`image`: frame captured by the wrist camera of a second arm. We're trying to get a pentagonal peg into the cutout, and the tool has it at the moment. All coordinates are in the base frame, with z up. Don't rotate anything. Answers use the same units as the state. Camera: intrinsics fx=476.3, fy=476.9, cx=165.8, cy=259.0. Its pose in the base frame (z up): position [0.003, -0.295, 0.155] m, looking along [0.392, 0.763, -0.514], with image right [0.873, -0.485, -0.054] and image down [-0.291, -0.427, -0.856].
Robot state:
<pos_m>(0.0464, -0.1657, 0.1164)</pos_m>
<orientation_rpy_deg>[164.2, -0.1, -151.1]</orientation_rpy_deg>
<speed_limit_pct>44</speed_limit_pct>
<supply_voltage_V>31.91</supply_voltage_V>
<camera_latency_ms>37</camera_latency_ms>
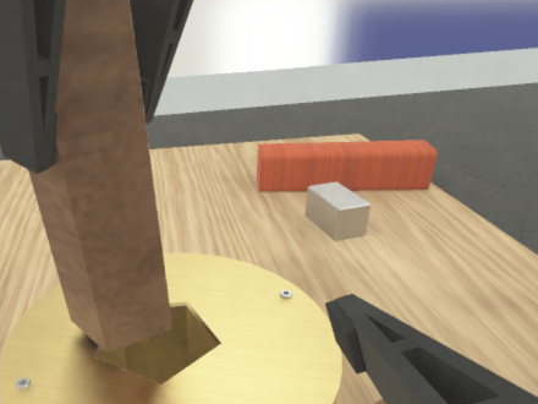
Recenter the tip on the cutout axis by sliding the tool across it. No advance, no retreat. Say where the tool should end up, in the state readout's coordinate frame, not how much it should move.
(0.0524, -0.1768, 0.1164)
